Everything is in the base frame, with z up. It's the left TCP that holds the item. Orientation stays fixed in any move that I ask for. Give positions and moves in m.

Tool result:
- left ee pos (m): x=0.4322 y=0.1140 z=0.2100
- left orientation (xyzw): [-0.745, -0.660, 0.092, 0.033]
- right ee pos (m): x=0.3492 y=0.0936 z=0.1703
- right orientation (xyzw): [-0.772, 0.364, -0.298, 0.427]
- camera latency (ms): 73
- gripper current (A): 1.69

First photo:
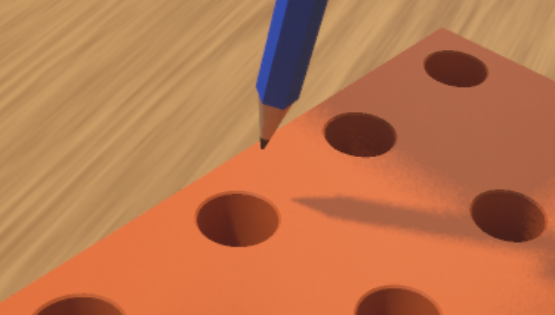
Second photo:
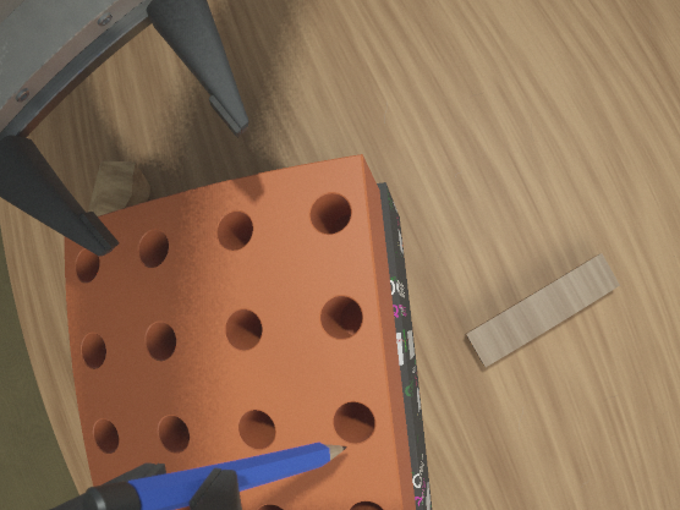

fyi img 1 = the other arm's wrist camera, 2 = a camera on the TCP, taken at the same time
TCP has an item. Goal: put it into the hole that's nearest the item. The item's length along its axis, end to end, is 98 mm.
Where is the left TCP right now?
x=0.4322 y=0.1140 z=0.2100
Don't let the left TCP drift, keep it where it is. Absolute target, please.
x=0.4322 y=0.1140 z=0.2100
